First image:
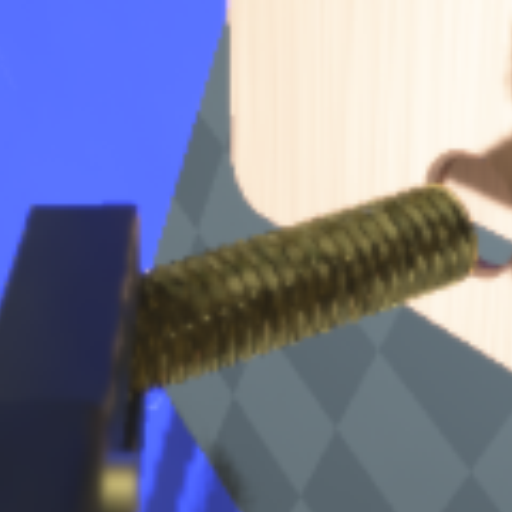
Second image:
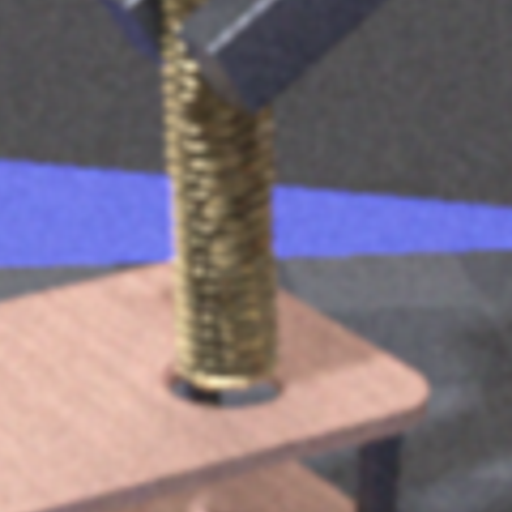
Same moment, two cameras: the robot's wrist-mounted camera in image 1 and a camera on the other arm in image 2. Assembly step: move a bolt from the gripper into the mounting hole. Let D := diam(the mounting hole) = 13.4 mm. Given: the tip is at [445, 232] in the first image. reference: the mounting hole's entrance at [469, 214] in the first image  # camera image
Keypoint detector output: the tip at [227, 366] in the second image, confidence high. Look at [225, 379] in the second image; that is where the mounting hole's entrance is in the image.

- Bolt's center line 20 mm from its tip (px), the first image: [296, 281]
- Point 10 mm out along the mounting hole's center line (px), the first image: [402, 240]
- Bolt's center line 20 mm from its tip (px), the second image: [223, 210]
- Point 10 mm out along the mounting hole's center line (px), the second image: [227, 302]
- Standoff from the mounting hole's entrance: 2.7 mm
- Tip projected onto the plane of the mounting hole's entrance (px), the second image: [227, 387]
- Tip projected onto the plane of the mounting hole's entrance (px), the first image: [463, 225]
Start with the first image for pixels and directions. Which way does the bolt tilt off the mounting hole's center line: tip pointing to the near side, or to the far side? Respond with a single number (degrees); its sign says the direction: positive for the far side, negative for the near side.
-3
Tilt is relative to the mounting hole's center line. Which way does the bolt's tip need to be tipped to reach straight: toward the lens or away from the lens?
Away from the lens, by 3°.
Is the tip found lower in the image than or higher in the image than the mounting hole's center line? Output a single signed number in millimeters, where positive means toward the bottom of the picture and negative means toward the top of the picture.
0.9
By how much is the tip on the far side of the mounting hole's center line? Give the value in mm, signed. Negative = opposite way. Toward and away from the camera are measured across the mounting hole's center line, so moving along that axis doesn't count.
1.7
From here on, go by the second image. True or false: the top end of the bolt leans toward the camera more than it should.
True
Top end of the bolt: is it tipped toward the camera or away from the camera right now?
toward
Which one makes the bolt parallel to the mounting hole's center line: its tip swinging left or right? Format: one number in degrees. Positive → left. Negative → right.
3
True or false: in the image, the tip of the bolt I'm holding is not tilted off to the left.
True
